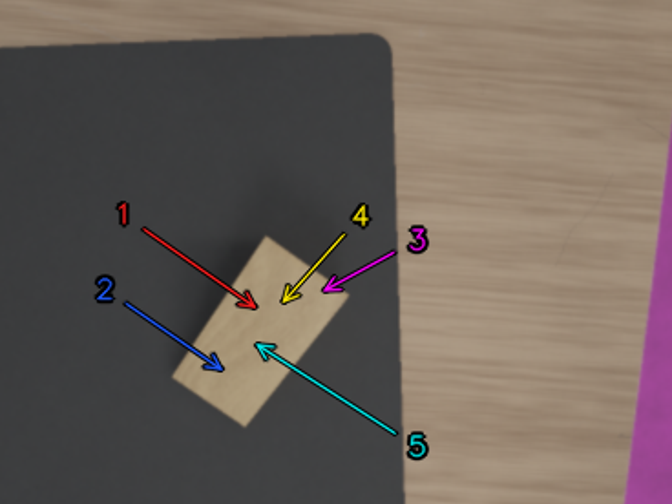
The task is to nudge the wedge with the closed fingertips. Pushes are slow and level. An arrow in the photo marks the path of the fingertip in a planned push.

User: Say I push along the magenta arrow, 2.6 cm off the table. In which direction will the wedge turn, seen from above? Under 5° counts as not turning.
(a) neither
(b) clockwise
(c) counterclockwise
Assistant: a
